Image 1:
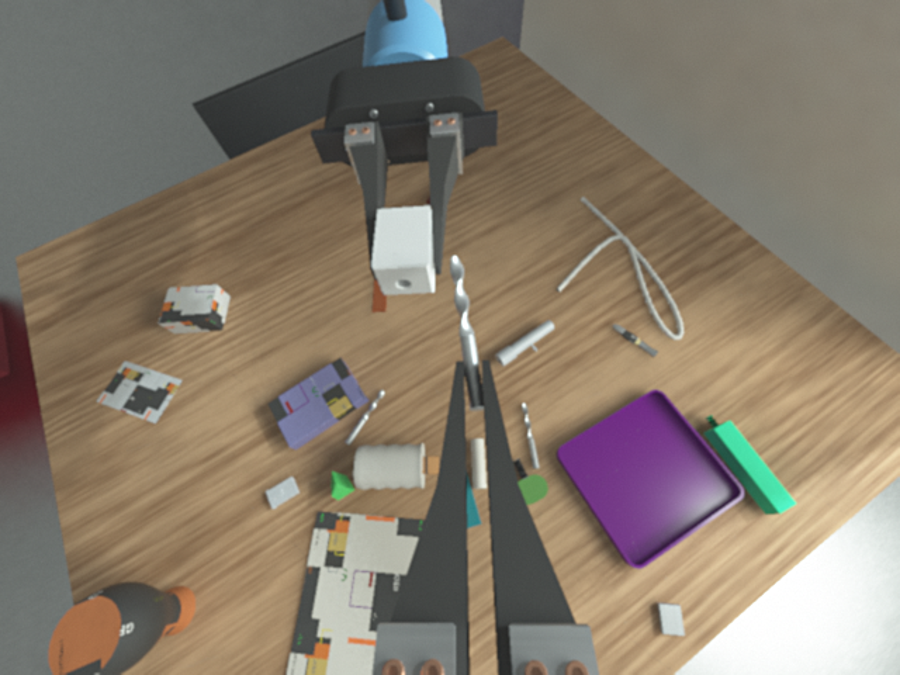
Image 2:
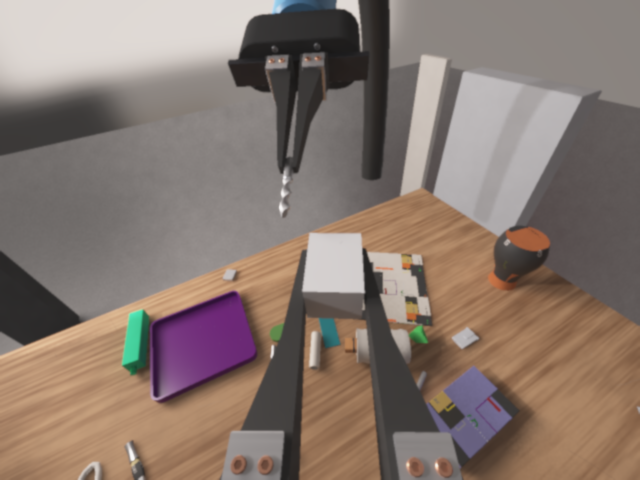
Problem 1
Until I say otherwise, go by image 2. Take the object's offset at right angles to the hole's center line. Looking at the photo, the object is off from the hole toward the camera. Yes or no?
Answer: Yes
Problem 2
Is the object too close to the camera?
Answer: Yes.
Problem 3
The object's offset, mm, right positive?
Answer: -31.5 mm
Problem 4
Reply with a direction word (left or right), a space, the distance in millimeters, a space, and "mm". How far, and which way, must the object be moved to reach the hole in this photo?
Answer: right 31.5 mm
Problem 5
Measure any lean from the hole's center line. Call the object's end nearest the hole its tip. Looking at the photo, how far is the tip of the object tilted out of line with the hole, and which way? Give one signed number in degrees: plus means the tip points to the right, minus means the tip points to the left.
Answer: 5°
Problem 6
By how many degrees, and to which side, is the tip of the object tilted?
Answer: 5° to the right
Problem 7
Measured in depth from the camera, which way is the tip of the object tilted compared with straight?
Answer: Toward the camera
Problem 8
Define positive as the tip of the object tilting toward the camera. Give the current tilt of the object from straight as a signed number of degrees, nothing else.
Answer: 7
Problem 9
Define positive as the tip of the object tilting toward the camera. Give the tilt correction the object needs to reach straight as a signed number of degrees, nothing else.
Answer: -7
